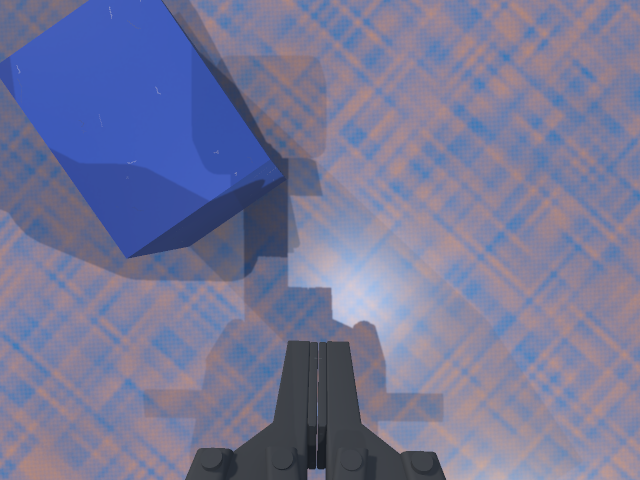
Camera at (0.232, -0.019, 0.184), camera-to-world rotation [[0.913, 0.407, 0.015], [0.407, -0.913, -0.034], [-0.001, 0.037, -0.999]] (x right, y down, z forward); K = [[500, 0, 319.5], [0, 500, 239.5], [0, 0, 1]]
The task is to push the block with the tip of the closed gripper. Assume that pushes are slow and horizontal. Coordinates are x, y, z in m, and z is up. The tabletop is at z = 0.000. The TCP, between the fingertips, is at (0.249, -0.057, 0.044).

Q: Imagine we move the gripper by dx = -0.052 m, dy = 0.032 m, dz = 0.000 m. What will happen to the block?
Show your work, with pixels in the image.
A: The push goes from (318, 365) to (195, 187).
In the image, it goes mostly up.
The center of mass is at (168, 134). Projected to the push's height, it's at (153, 126).
The push's line passes through the center of mass.
Pushing up, through the center of mass, slides it with almost no turn.
Answer: It slides along with almost no turn.
